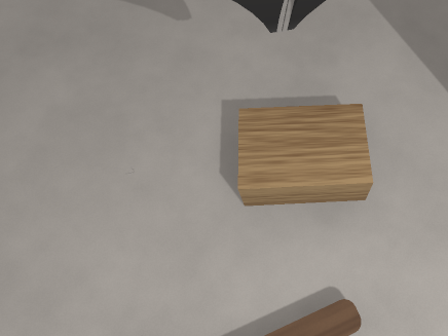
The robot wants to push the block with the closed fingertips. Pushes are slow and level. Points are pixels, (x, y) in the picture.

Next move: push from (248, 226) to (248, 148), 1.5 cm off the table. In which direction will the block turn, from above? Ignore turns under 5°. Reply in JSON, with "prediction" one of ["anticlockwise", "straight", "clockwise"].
{"prediction": "clockwise"}
